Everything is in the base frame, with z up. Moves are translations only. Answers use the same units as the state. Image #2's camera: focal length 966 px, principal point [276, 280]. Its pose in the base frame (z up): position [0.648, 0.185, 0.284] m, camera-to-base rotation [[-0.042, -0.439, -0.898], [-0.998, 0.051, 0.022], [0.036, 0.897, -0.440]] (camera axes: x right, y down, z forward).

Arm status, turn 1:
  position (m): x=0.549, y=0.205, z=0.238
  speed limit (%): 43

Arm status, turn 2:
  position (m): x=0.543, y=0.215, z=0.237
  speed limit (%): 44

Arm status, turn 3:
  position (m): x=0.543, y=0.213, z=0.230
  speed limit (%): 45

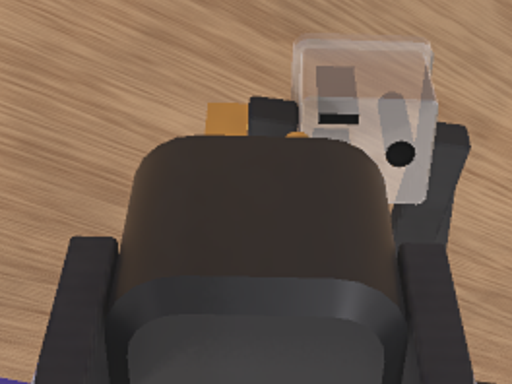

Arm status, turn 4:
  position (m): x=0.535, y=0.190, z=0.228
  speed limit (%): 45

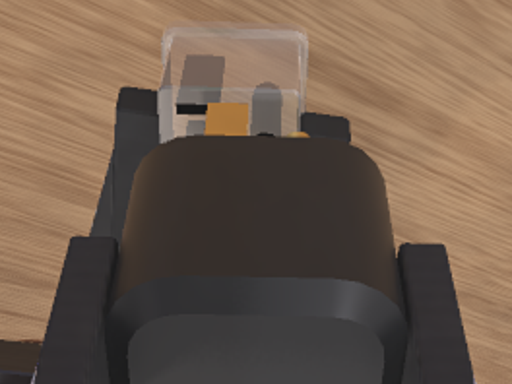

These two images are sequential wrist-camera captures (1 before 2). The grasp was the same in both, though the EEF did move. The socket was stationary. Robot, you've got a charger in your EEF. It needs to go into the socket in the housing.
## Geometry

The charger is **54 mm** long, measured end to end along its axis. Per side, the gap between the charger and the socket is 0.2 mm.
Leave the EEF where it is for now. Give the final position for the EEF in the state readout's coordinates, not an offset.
x=0.535, y=0.190, z=0.228
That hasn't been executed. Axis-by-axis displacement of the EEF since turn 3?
x=-0.008, y=-0.023, z=-0.002
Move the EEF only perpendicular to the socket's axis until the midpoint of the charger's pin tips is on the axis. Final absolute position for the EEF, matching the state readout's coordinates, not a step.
x=0.533, y=0.195, z=0.229
